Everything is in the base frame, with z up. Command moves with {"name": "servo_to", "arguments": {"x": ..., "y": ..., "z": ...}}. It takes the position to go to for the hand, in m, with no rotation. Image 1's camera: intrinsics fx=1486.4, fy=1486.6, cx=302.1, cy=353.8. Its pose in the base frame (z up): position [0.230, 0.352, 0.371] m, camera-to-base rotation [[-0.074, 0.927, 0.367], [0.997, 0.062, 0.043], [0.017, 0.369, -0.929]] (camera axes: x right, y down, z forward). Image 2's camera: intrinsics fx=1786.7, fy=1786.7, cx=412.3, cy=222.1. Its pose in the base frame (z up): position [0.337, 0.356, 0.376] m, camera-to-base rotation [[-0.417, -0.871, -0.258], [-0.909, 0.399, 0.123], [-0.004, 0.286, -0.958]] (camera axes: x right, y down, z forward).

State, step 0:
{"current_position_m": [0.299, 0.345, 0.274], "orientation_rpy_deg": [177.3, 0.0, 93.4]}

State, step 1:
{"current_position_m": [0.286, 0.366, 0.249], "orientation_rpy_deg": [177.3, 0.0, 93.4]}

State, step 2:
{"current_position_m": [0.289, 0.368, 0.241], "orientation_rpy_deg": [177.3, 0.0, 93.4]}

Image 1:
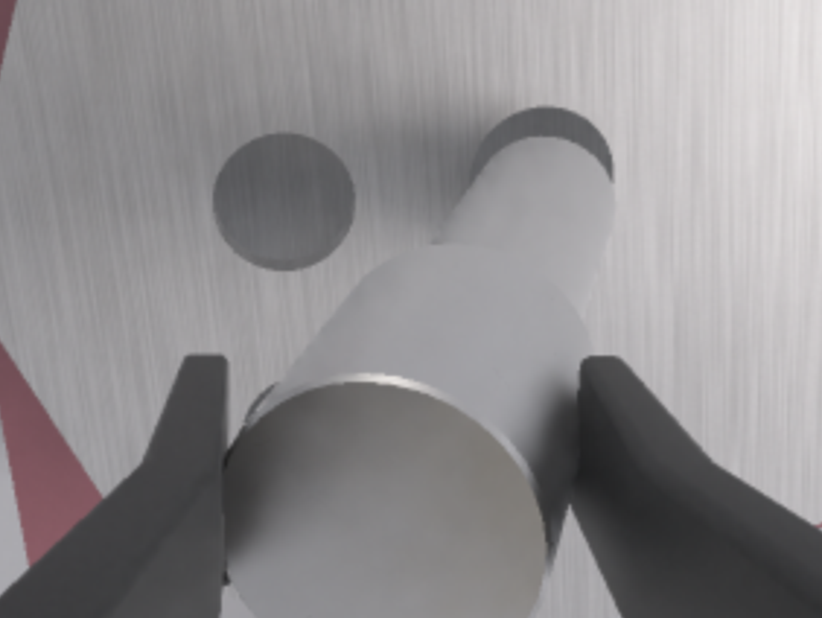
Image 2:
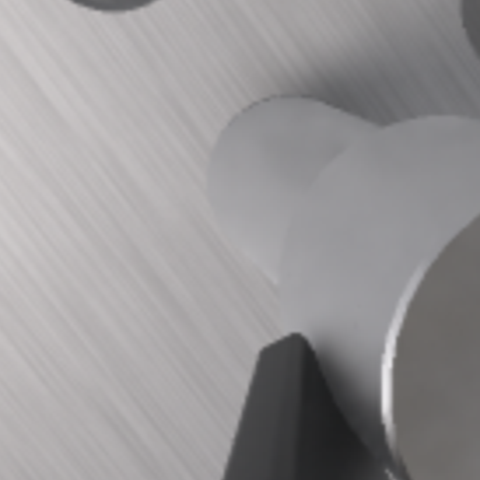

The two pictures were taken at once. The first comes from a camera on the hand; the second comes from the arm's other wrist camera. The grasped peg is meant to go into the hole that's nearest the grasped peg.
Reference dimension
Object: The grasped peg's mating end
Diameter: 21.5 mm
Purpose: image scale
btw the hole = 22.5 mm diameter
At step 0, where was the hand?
[0.299, 0.345, 0.274]
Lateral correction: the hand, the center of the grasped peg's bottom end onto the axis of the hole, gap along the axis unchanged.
{"name": "servo_to", "arguments": {"x": 0.287, "y": 0.369, "z": 0.241}}
